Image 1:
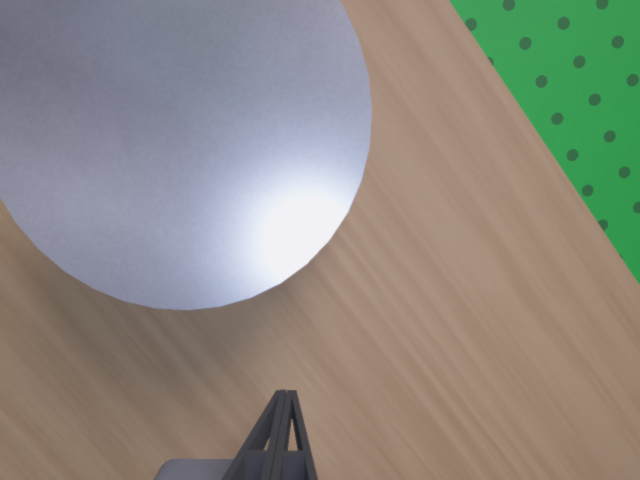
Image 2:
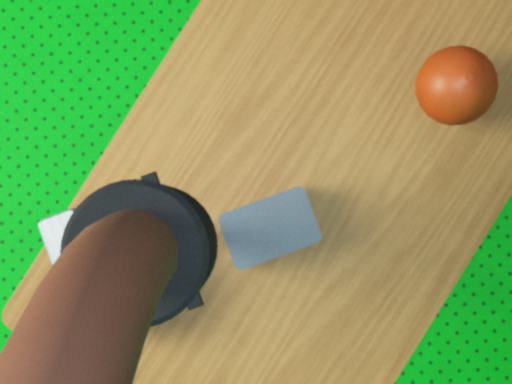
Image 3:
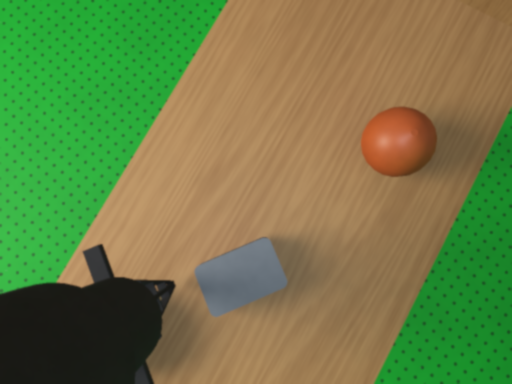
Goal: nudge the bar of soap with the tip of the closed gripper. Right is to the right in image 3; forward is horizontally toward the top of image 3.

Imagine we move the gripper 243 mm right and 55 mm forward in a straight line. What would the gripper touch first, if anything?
The bar of soap
